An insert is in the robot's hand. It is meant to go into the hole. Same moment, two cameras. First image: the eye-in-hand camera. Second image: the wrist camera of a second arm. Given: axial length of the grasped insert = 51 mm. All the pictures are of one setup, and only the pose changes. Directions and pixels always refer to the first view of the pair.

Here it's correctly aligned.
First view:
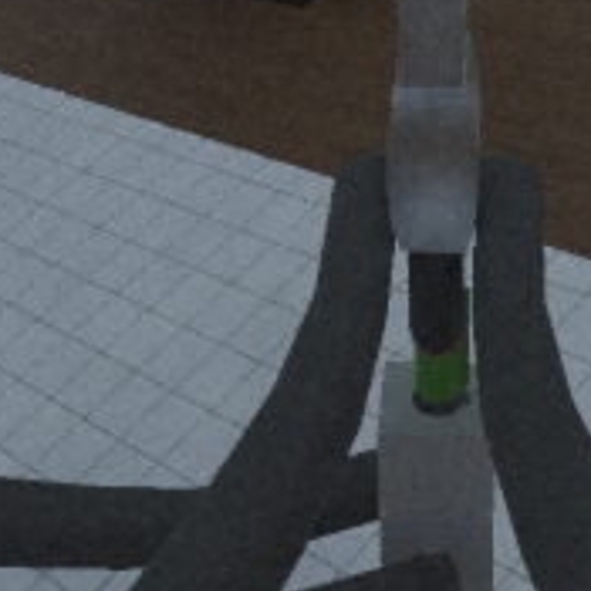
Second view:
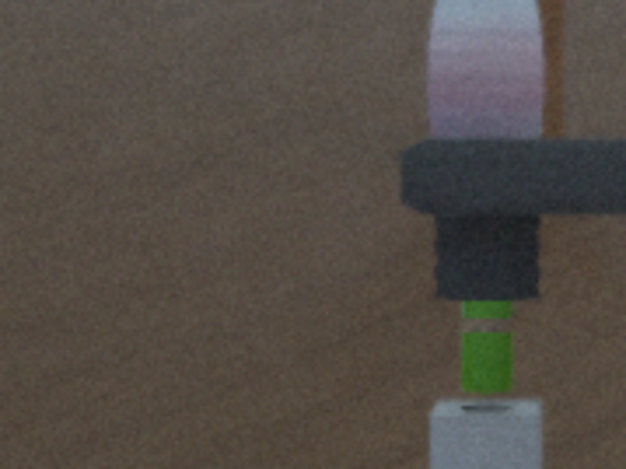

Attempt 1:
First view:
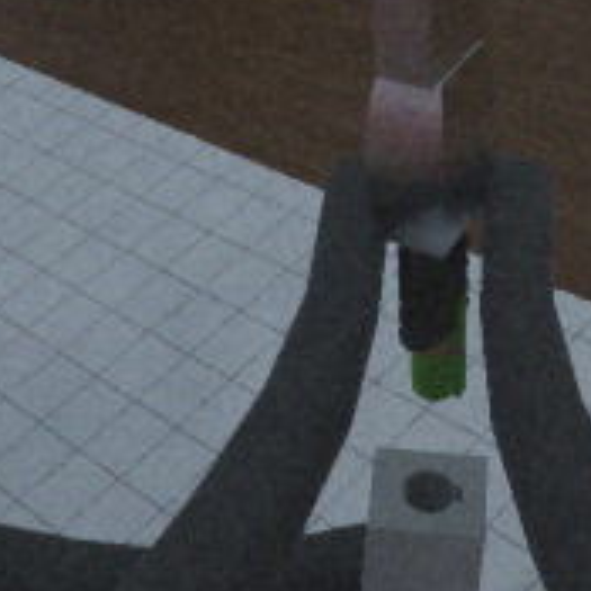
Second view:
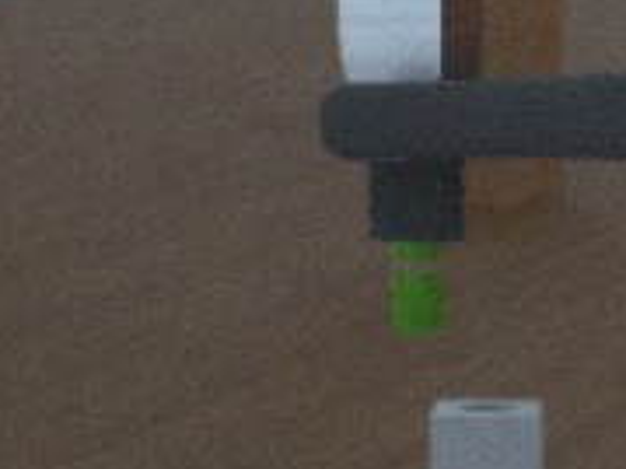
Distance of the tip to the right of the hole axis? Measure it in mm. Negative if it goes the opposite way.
-1

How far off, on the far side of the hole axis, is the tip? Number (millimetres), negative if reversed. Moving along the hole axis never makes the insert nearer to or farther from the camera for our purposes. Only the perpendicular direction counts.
+6

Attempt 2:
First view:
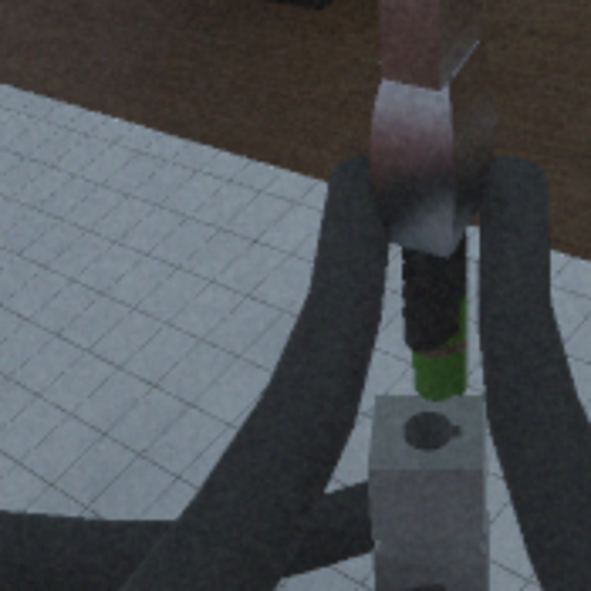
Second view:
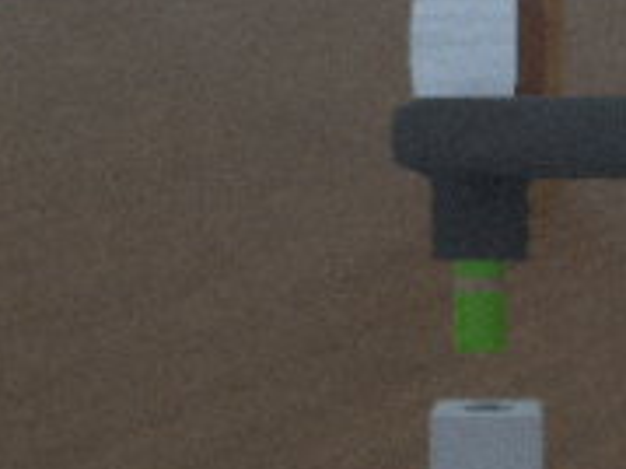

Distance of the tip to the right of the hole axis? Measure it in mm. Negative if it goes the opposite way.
+1

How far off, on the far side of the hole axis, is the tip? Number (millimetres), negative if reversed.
+1

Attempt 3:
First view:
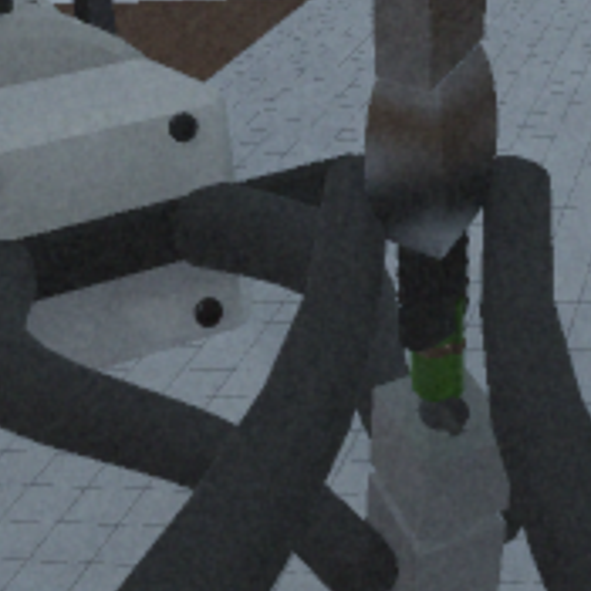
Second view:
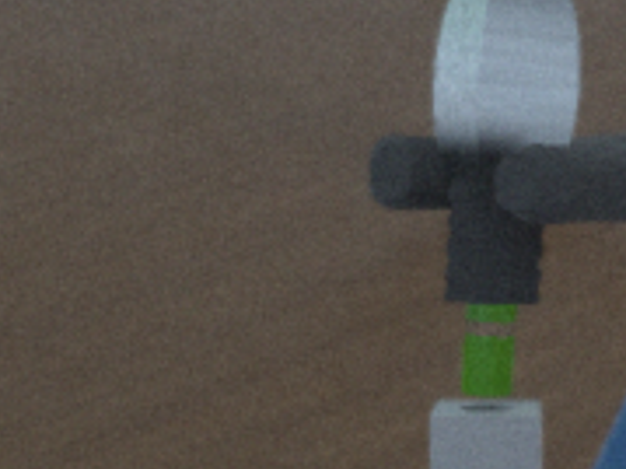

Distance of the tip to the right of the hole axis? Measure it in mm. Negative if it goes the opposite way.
-1

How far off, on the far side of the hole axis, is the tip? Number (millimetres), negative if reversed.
+2

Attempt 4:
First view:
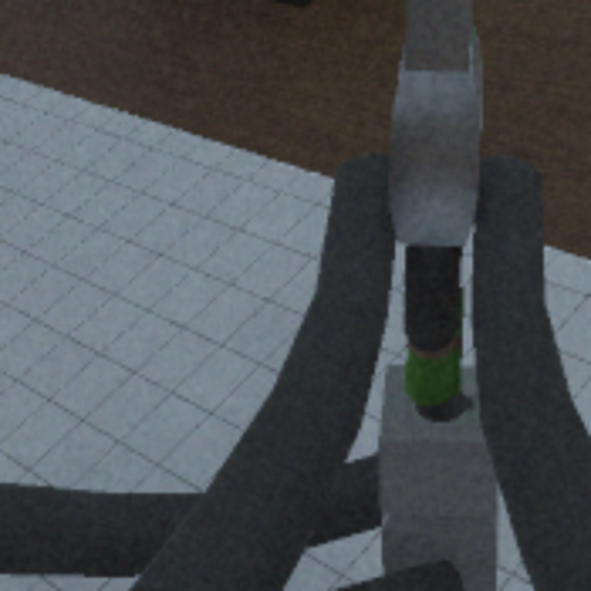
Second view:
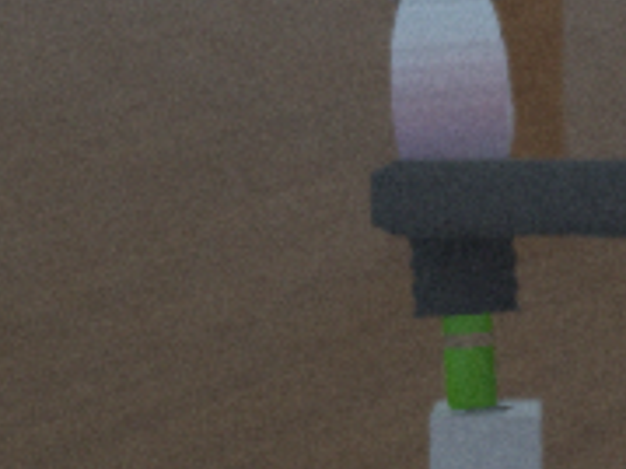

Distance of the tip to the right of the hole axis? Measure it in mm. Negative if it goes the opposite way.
-1

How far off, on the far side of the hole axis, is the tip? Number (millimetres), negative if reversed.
+1

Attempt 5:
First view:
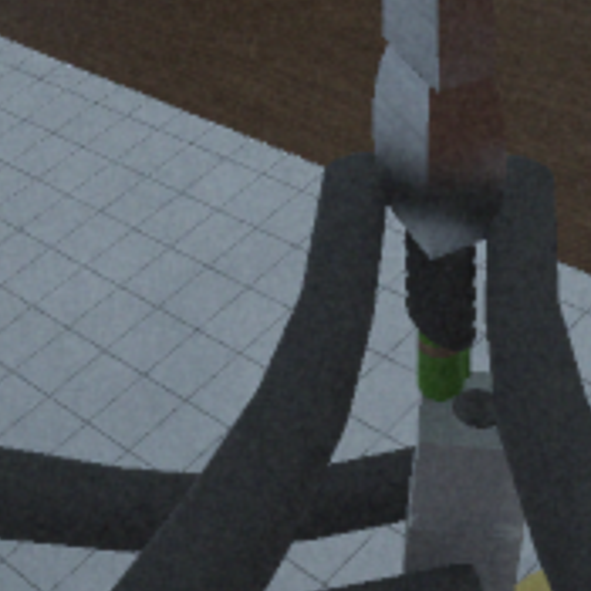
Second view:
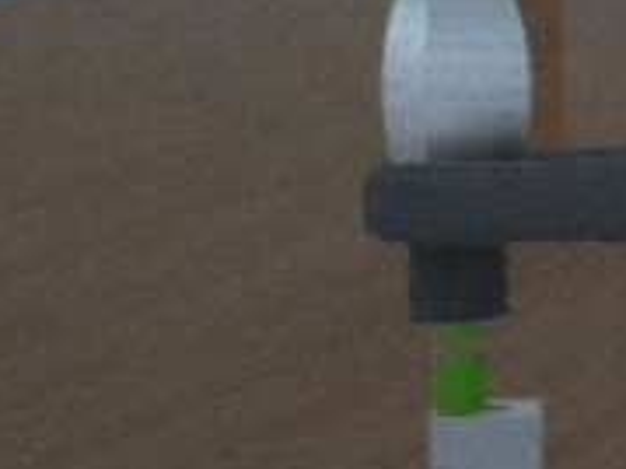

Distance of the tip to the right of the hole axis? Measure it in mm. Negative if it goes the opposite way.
-4

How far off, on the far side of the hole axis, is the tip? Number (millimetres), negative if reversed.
+2
